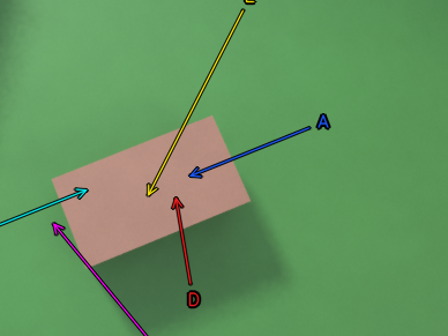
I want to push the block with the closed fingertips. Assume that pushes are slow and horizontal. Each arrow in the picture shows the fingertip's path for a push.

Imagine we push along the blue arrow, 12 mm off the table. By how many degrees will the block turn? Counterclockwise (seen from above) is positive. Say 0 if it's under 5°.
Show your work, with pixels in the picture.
The push goes from (309, 127) to (190, 175).
In the picture, it goes mostly left.
The center of mass is at (147, 193).
The push's line passes through the center of mass.
Pushing left, through the center of mass, slides it with almost no turn.
Answer: 0
